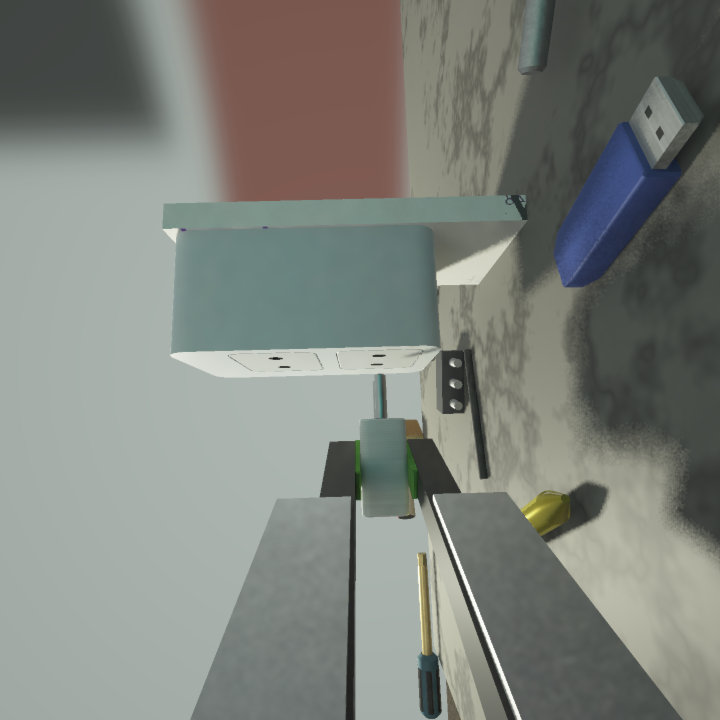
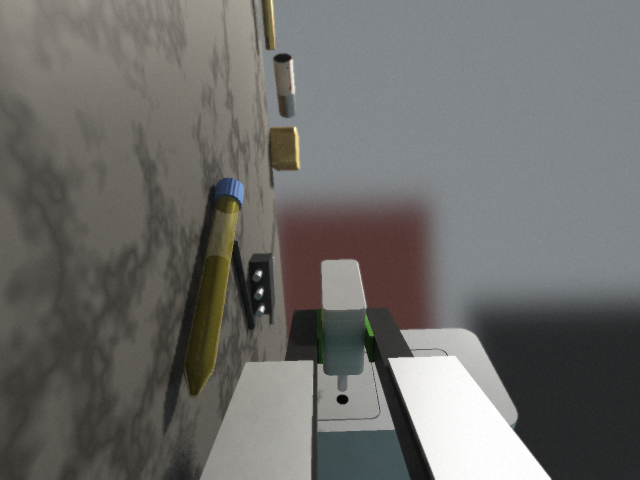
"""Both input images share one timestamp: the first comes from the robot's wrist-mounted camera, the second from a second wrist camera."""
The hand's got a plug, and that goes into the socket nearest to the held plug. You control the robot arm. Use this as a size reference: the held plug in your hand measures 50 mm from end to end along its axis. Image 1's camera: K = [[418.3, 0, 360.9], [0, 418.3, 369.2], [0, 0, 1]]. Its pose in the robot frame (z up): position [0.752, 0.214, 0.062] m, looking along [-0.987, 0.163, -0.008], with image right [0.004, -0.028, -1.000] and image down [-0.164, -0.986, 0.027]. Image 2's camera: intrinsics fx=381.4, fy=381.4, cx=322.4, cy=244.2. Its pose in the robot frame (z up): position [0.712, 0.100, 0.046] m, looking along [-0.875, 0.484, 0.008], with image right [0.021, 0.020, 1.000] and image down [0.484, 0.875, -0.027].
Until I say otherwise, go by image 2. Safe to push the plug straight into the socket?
Yes. It's lined up and straight, so slide it straight in.

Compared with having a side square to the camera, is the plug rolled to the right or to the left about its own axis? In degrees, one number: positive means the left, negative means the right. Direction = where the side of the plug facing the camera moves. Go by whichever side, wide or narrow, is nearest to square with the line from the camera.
-4
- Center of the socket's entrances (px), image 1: (377, 360)
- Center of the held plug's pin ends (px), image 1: (378, 377)
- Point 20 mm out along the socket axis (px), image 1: (379, 410)
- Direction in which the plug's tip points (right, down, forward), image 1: [-0.03, -0.99, 0.16]
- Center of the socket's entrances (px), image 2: (341, 382)
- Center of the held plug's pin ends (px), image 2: (341, 371)
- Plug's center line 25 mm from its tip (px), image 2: (341, 330)
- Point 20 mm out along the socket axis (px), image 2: (341, 351)
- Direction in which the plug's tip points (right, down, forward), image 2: [0.02, 0.88, 0.48]
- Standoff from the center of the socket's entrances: 7 mm
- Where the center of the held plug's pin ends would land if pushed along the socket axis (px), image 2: (340, 382)
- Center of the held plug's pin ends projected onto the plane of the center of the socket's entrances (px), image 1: (378, 360)

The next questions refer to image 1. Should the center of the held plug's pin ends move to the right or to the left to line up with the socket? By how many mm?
0 mm
